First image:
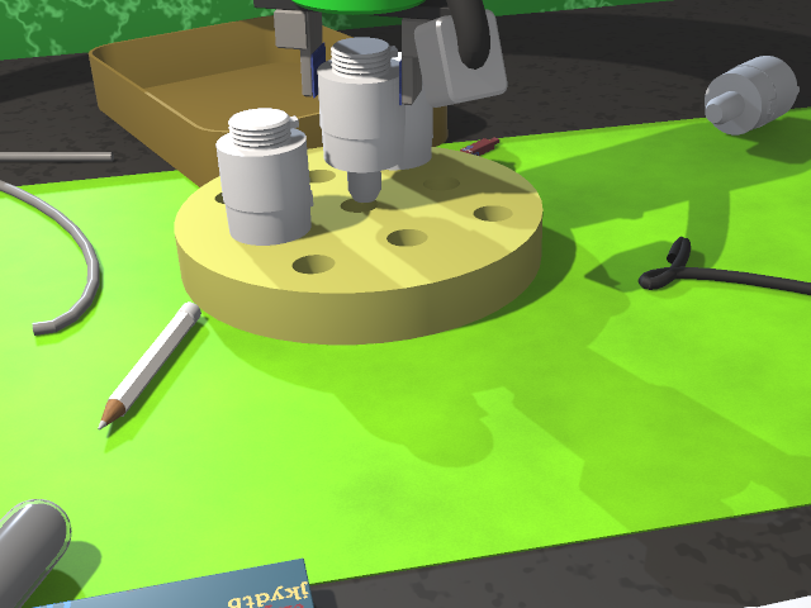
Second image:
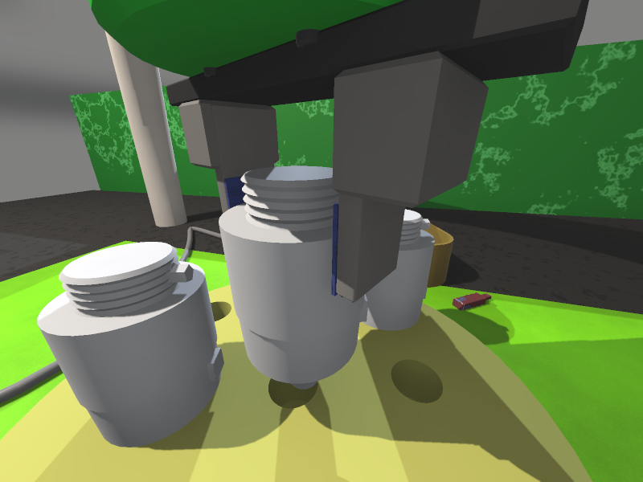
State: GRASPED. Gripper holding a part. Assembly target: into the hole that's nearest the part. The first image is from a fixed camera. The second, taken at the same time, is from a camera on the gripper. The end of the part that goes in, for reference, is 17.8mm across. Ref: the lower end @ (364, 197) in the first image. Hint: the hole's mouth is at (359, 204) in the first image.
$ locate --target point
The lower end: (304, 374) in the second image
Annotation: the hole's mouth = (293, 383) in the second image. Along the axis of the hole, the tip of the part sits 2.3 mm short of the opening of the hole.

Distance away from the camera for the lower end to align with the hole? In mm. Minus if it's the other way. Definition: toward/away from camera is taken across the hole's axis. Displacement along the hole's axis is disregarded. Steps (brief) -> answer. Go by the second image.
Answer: The second image: lower end at (304, 374), hole at (293, 383)
The first image: lower end at (364, 197), hole at (359, 204)
Let g be the gap along the axis, d the offset away from the second image's camera, and s the offset to the right in the second image
s ≈ 4.7 mm
In the second image it looks 2.6 mm out along the axis: 0.63 g + 0.78 d - 0.03 s = 2.6
In the first image it looks 3.6 mm out along the axis: 0.92 g + 0.33 d + 0.21 s = 3.6
Solving: g = 2.2 mm, d = 1.7 mm
Answer: -1.7
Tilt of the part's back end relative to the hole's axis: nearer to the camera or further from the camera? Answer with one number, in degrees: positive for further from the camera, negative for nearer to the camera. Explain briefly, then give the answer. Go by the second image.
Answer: If it were straight, the part would be seen about 40° from end-on
It's seen about 37° from end-on
Its back end leans 40 - 37 = 3° nearer to the camera, so its lower end points further from the camera
Answer: -3
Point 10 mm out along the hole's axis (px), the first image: (358, 187)
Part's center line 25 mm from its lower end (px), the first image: (363, 154)
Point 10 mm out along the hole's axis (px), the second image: (292, 365)
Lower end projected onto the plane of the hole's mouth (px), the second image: (304, 378)
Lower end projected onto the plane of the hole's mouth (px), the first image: (365, 201)
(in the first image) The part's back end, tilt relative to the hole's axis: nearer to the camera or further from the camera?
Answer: Nearer
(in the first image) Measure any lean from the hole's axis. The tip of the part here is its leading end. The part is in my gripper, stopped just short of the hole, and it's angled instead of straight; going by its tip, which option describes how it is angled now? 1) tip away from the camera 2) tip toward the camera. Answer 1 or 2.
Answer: 1
